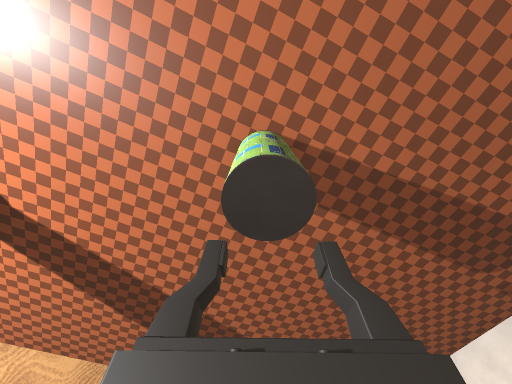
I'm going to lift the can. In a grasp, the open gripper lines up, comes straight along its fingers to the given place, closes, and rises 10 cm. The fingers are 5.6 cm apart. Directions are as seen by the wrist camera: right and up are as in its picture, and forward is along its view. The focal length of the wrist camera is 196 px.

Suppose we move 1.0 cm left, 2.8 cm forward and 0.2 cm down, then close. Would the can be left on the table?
Yes

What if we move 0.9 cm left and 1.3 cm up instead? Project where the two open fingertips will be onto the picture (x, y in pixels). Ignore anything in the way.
[213, 227] and [301, 228]

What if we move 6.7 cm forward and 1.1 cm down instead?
[237, 239] and [294, 240]
